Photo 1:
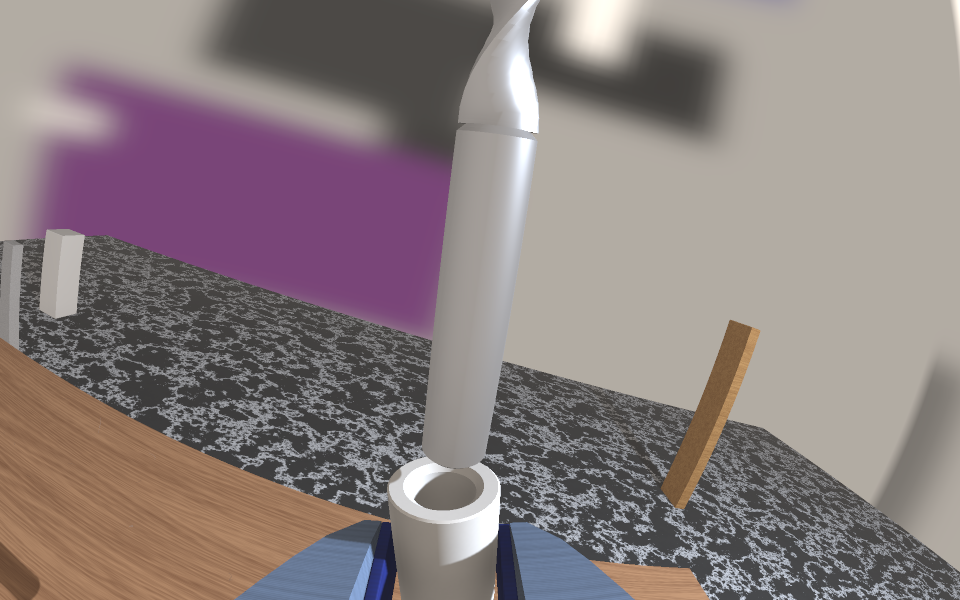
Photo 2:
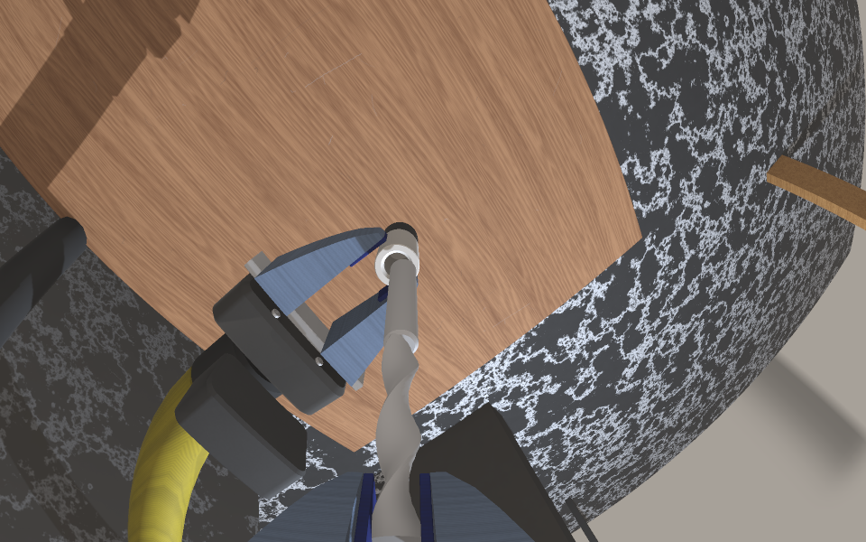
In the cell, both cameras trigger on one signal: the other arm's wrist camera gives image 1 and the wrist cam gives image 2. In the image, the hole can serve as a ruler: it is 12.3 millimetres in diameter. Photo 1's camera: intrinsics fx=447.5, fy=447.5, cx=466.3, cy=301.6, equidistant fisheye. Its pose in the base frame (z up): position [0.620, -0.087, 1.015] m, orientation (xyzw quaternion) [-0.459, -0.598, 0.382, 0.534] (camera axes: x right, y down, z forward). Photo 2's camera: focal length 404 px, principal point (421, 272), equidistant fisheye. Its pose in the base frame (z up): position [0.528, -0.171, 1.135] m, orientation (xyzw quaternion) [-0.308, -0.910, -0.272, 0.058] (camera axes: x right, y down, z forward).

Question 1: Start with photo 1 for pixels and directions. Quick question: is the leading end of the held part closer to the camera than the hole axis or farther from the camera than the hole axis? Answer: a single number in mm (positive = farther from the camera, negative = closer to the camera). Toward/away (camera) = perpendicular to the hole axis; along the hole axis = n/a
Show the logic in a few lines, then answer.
Photo 1: leading end at (453, 452), hole at (443, 484)
Photo 2: leading end at (403, 269), hole at (396, 266)
Let g be the gap along the axis, d the offset away from photo 1's camera, and s the offset to the right in photo 1
s ≈ 1.9 mm
In photo 1 it looks 6.1 mm out along the axis: 0.79 g + 0.61 d - 0.01 s = 6.1
In photo 2 it looks 1.3 mm out along the axis: 0.3 g - 0.69 d + 0.66 s = 1.3
Solving: g = 5.8 mm, d = 2.5 mm
=> 2.5
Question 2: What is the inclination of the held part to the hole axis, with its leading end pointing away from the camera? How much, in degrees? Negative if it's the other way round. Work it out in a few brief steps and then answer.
If it were straight, the held part would be seen about 56° from end-on
It's seen about 51° from end-on
Its back end leans 56 - 51 = 5° closer to the camera, so its leading end points farther from the camera
=> 5
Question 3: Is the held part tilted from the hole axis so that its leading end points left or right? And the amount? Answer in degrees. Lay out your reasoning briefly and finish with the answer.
Leading end at (453, 452)
50 mm back along its center line: (492, 172)
If it were straight, that would be at (451, 169)
The difference has a component of 38.9 px right
At about 6.65 px/mm, that's 38.9 / 6.65 = 5.8 mm
Its back end leans asin(5.8 / 50) = 7° that way, so its leading end points left
=> 7° left
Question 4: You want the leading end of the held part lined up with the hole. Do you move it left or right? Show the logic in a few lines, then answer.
Leading end at (453, 452), hole at (443, 484)
Gap along the axis ≈ 5.8 mm
Pushed straight in, it lands at (453, 476)
Its miss has a component of 10.0 px right
Scale that way ≈ 5.29 px/mm
Offset = 10.0 / 5.29 = 1.9 mm
=> left
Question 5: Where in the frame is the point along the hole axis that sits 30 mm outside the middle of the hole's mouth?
(440, 333)
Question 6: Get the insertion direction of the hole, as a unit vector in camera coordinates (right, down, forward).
[0.00, 0.97, 0.25]
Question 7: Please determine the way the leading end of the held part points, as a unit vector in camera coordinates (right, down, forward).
[-0.12, 0.94, 0.33]
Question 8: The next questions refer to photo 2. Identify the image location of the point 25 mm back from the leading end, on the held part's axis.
(402, 297)
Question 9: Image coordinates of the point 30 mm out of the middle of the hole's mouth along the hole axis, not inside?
(394, 288)
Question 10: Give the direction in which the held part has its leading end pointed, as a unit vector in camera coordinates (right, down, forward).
[-0.02, -0.45, 0.89]
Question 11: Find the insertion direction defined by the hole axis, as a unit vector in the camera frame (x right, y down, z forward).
[-0.02, -0.32, 0.95]
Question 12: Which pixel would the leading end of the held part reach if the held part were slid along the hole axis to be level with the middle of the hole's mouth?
(403, 265)
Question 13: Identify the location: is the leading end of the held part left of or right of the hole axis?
right
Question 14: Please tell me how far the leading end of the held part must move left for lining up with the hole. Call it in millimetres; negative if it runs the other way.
3.1
